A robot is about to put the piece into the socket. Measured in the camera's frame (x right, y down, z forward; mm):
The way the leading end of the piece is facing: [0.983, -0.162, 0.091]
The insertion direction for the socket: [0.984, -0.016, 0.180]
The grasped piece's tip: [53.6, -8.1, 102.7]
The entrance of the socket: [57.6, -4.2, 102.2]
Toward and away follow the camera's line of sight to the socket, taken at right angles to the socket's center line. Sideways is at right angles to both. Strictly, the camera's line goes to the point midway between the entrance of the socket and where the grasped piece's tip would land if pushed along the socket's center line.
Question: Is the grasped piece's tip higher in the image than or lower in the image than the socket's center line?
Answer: Higher

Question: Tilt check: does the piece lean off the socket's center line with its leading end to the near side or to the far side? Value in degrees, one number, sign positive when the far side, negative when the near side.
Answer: -5

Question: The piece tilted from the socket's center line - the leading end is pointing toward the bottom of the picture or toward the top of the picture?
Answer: Up

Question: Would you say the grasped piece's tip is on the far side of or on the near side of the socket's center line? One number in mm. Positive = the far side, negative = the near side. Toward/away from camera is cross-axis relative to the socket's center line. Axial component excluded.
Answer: 1
